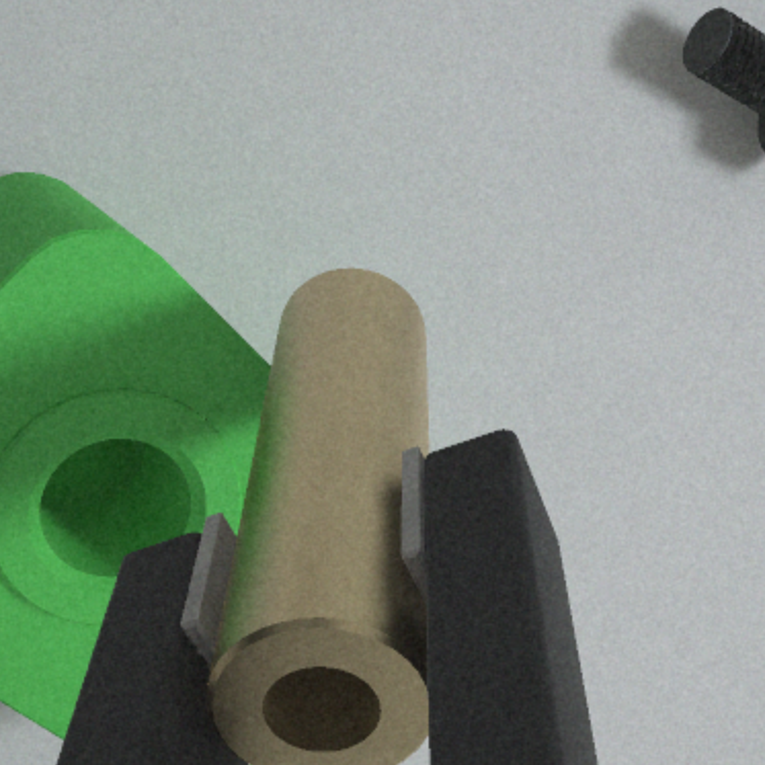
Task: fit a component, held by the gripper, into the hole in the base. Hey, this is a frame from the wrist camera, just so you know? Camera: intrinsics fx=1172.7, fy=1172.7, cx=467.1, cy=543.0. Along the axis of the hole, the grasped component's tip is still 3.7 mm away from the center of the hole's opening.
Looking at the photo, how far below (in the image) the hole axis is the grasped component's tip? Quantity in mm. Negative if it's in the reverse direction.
-17
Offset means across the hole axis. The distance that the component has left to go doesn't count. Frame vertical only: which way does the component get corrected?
Toward the bottom
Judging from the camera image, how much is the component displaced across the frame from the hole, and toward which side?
26 mm toward the right
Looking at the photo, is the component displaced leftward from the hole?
No
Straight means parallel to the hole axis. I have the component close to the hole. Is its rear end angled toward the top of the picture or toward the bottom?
Bottom
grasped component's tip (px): [352, 337]
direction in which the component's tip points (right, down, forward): [-0.04, -0.59, 0.81]
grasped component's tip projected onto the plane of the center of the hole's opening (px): [340, 328]
